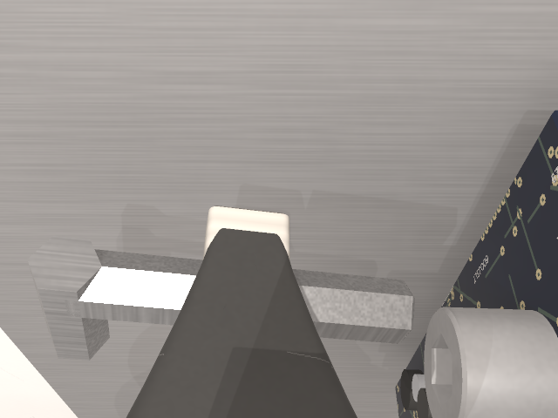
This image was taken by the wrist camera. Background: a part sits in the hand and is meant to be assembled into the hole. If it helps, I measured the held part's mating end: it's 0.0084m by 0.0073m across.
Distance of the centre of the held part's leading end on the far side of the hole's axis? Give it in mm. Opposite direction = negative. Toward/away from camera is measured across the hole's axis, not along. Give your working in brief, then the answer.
Tip at [405, 312], hole at [441, 370]
Gap along the axis ≈ 2.4 mm
Pushed straight in, it lands at [422, 312]
Its miss has a component of 17.1 px to the far side
Scale that way ≈ 2.41 px/mm
Offset = 17.1 / 2.41 = 7.1 mm
Final answer: 7.1
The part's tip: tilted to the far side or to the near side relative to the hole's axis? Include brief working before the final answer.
If it were straight, the part would be seen about 75° from end-on
It's seen about 68° from end-on
Its tail end leans 75 - 68 = 7° to the near side, so its tip points to the far side
Final answer: Far side
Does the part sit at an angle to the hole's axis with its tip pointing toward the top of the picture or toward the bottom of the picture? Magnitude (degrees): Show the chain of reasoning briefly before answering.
Tip at [405, 312]
30 mm back along its center line: [176, 291]
If it were straight, that would be at [177, 304]
The difference has a component of 11.2 px toward the top of the picture
At about 7.89 px/mm, that's 11.2 / 7.89 = 1.4 mm
Its tail end leans asin(1.4 / 30) = 3° that way, so its tip points toward the bottom of the picture
Final answer: 3° down
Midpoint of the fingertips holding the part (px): [239, 253]
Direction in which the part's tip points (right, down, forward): [0.98, 0.11, 0.14]
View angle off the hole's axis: 72°
